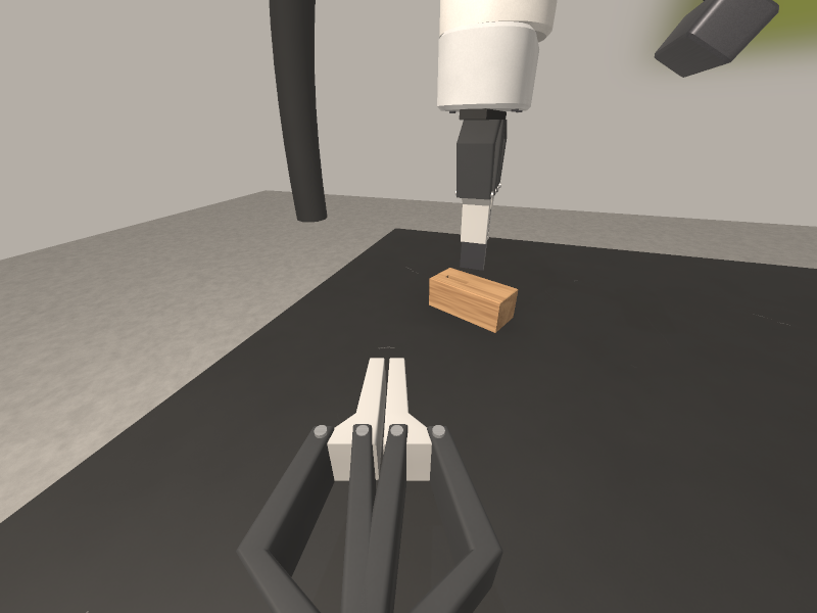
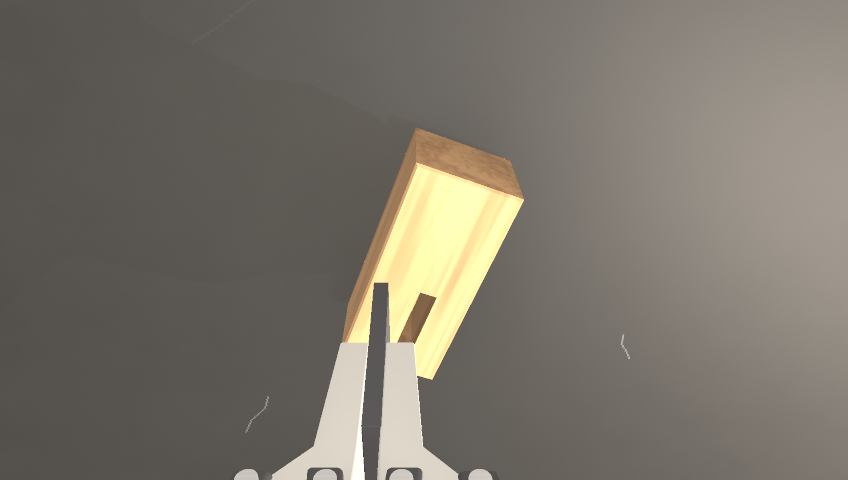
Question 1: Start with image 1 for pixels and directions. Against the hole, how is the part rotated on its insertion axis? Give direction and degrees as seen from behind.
Anticlockwise 20°

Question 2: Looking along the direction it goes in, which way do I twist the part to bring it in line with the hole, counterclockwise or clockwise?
Twist it 20° clockwise.

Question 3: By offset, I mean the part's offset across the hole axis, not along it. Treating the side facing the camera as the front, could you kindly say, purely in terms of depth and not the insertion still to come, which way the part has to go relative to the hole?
Toward the front

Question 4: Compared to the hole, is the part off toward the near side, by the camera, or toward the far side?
Toward the far side, 7.8 mm.

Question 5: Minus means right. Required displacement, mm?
13.0 mm

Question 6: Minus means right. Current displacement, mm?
-13.0 mm

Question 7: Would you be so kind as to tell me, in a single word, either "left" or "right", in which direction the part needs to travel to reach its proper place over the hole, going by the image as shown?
left
